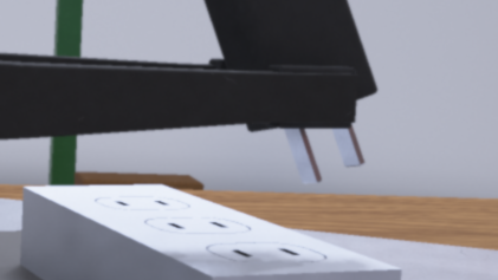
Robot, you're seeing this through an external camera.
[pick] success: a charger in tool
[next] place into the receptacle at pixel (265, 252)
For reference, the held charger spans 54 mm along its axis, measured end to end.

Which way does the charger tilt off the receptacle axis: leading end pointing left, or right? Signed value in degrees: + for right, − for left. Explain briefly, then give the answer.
Leading end at (334, 174)
30 mm back along its center line: (294, 56)
If it were straight, that would be at (341, 50)
The difference has a component of 47.3 px left
At about 4.34 px/mm, that's 47.3 / 4.34 = 10.9 mm
Its top leans asin(10.9 / 30) = 21° that way, so its leading end points right
So: 21
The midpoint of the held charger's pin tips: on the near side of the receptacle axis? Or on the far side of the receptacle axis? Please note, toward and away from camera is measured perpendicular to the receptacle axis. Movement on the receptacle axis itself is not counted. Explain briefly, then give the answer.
Leading end at (334, 174), receptacle at (265, 252)
Gap along the axis ≈ 18.5 mm
Pushed straight in, it lands at (329, 249)
Its miss has a component of 9.2 px to the far side
Scale that way ≈ 0.82 px/mm
Offset = 9.2 / 0.82 = 11.2 mm
So: far side
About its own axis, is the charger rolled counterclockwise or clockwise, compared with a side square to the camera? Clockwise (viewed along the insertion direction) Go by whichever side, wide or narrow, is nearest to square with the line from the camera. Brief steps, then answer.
Across its leading end, its midline runs from (309, 183) to (357, 165)
Square to the camera, that would run from (304, 182) to (363, 165)
So it's rolled about 33° counterclockwise
So: counterclockwise
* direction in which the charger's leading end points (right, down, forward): [0.32, 0.95, -0.02]
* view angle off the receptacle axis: 78°
